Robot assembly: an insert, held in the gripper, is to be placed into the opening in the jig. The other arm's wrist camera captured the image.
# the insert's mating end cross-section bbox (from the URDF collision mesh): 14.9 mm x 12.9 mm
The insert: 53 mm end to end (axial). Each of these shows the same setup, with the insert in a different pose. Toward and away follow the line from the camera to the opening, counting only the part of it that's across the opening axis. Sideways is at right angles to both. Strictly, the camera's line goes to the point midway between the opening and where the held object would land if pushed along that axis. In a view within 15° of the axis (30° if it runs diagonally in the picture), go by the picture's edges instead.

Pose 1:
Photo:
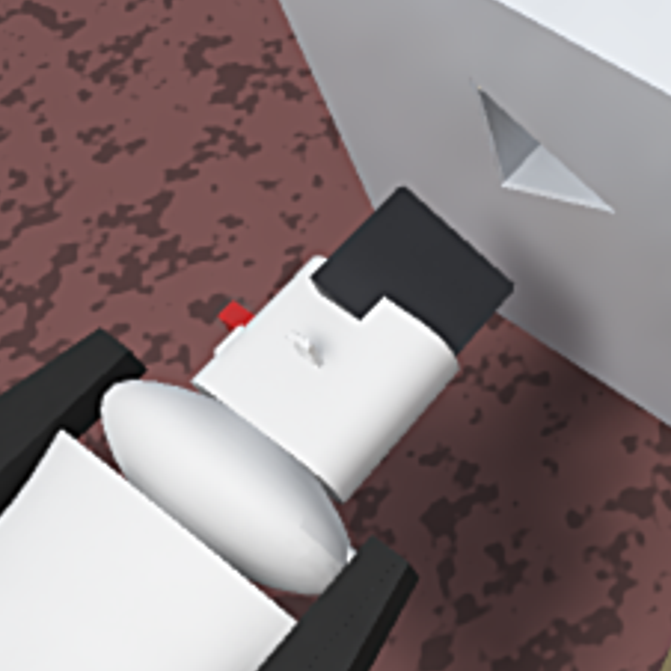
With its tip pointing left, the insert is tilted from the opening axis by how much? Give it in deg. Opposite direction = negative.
0
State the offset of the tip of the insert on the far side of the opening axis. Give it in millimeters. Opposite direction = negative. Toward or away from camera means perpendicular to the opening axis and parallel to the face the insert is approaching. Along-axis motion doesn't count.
0.0
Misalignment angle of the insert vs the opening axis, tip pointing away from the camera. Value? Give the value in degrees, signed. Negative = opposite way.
0
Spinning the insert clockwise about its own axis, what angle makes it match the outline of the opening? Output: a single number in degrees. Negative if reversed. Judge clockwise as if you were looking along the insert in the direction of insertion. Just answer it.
0
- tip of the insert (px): (451, 243)
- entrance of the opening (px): (527, 160)
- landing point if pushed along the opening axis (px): (527, 160)
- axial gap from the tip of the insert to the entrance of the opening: 11.8 mm

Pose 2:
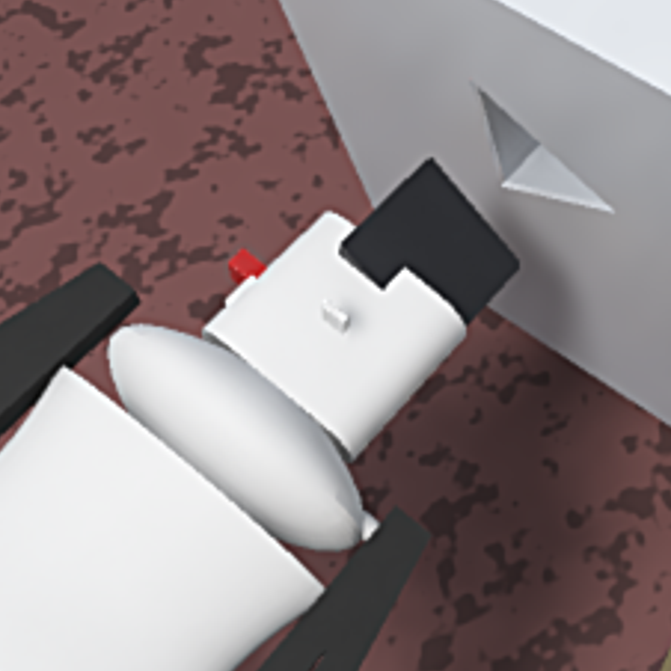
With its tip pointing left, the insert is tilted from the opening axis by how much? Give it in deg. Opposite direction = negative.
-1
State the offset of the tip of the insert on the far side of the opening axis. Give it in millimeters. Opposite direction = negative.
1.6
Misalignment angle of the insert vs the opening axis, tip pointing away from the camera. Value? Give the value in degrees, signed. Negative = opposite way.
2
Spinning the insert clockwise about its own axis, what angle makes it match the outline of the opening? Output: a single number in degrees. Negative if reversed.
-18
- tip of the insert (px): (458, 211)
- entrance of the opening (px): (527, 160)
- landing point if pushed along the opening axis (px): (512, 153)
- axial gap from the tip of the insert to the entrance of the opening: 8.4 mm

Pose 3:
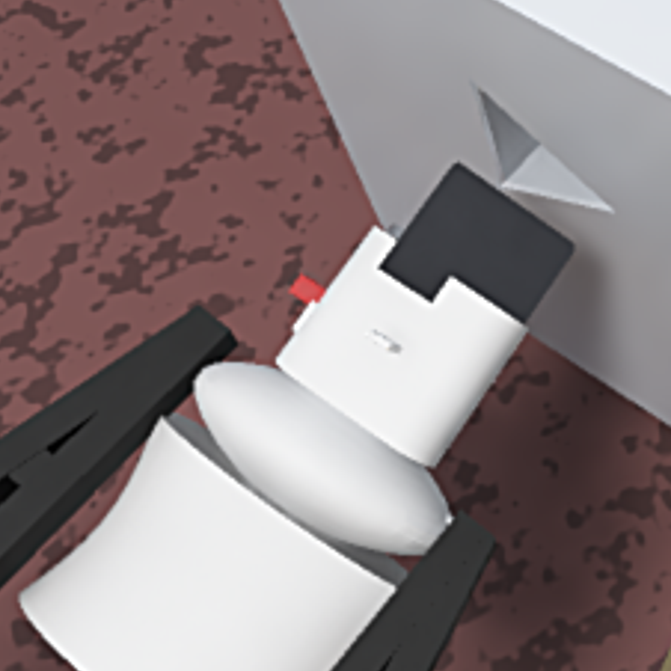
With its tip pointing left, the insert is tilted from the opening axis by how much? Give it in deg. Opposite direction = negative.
7
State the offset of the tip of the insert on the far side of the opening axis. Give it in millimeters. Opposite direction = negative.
-3.3
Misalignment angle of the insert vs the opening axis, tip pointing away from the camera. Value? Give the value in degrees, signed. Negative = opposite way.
-15
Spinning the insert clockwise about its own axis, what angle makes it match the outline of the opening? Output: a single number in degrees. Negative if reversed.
-11
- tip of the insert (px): (507, 199)
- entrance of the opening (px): (527, 160)
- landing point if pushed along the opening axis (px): (544, 159)
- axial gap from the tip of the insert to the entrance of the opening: 5.8 mm

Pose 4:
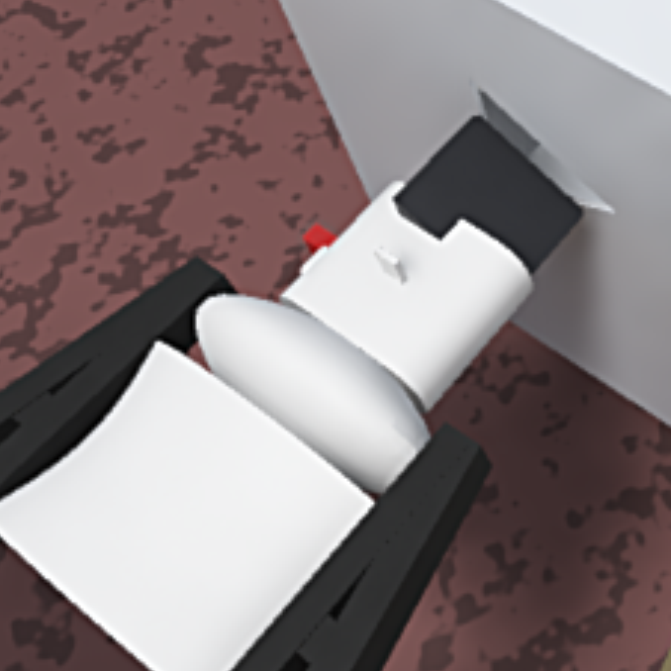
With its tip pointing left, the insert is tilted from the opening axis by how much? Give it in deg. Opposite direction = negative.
0
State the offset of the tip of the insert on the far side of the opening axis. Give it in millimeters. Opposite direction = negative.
-0.2
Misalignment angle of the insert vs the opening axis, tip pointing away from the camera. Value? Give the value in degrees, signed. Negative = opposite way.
0
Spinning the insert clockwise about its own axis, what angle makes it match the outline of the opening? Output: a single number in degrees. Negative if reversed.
0
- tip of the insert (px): (521, 172)
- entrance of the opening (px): (527, 160)
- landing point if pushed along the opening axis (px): (530, 162)
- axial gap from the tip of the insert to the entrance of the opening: 1.5 mm

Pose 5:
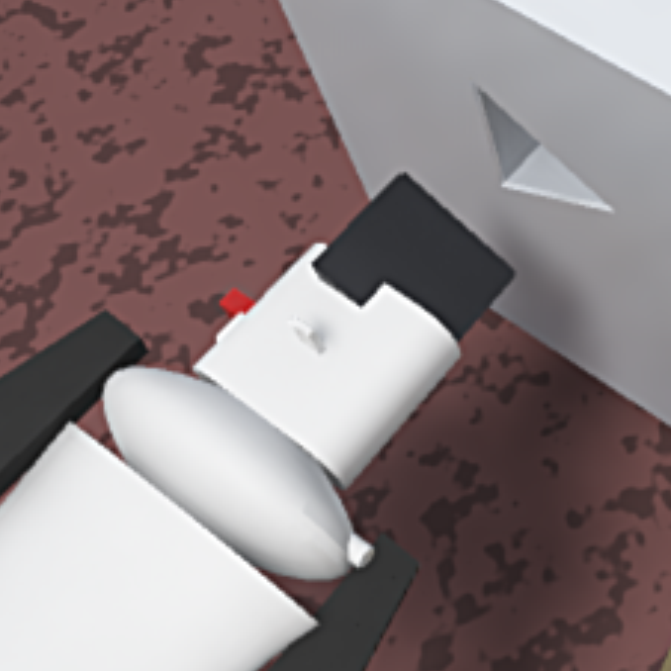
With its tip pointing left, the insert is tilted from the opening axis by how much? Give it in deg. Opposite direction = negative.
0
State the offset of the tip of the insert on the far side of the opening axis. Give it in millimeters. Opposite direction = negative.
-0.5
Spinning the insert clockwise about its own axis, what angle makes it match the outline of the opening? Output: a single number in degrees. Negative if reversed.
0
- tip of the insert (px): (452, 230)
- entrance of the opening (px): (527, 160)
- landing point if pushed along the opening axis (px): (523, 154)
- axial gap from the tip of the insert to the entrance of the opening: 10.9 mm

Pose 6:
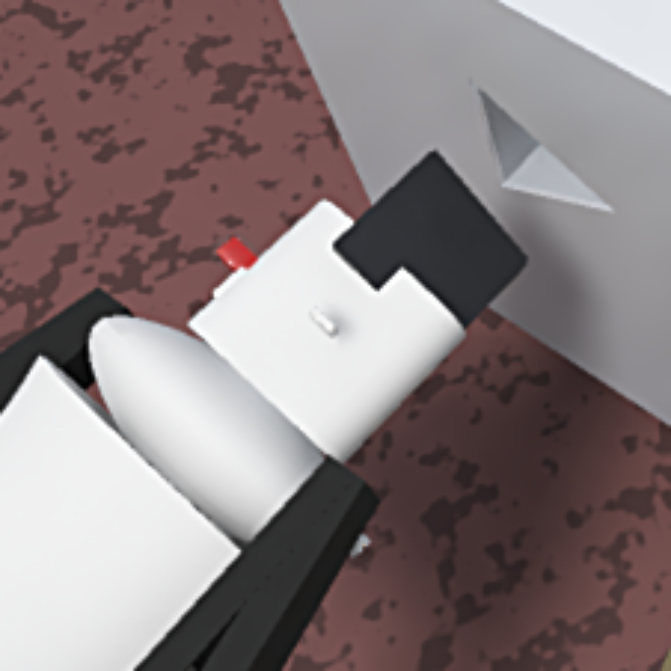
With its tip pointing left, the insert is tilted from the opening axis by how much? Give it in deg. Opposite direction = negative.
-2
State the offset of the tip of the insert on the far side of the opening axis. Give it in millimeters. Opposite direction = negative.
-6.8
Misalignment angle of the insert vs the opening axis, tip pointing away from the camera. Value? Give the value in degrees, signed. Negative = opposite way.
-6
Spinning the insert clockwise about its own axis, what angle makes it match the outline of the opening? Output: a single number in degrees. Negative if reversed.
-22
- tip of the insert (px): (465, 199)
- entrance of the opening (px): (527, 160)
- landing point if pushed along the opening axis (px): (531, 129)
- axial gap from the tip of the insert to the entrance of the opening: 9.8 mm

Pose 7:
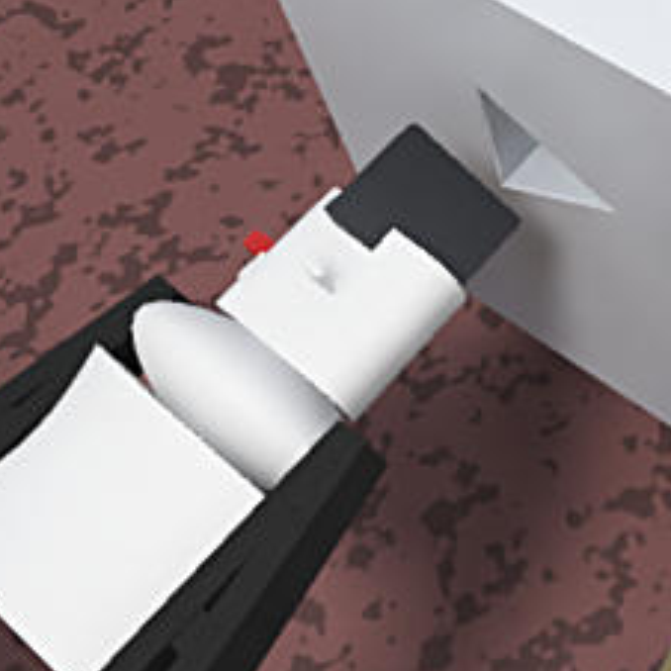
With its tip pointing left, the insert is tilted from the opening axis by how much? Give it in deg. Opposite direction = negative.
-1
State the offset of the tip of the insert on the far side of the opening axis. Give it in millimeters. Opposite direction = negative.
2.3
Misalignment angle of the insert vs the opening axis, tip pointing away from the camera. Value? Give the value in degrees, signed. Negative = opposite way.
-5
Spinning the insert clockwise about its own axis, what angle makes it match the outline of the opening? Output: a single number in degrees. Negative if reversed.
1
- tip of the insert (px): (462, 178)
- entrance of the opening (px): (527, 160)
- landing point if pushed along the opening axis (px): (496, 142)
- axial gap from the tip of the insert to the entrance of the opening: 5.3 mm
